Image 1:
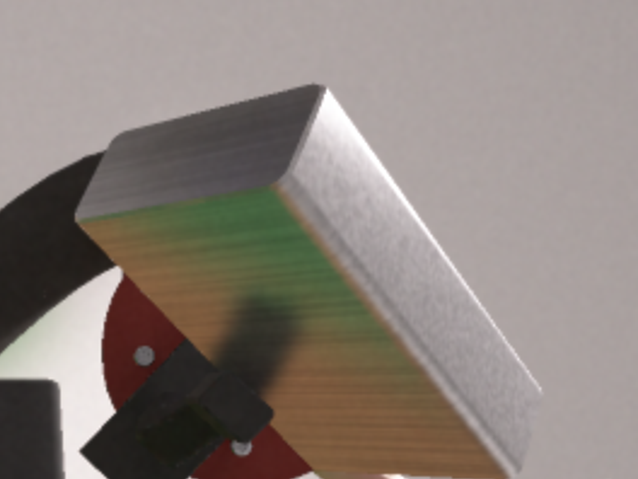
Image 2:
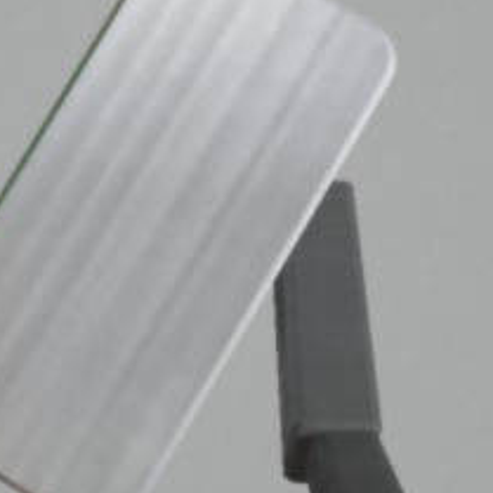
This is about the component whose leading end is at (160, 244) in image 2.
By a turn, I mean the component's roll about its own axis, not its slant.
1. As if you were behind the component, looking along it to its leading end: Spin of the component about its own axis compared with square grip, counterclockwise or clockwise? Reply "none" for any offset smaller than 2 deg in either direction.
clockwise

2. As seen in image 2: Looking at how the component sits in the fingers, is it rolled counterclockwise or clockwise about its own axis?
clockwise

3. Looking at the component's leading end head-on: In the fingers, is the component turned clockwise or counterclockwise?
counterclockwise
